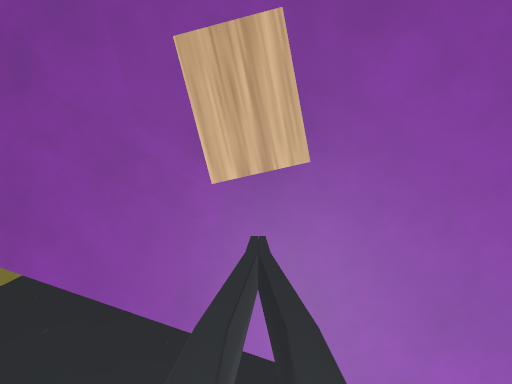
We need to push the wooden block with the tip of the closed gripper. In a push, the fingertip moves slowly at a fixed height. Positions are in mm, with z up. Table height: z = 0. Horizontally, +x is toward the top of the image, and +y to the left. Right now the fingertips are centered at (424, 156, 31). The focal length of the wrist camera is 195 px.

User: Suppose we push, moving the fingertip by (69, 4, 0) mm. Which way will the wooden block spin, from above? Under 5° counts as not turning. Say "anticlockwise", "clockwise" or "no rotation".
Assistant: no rotation

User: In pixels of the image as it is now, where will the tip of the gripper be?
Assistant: (252, 144)
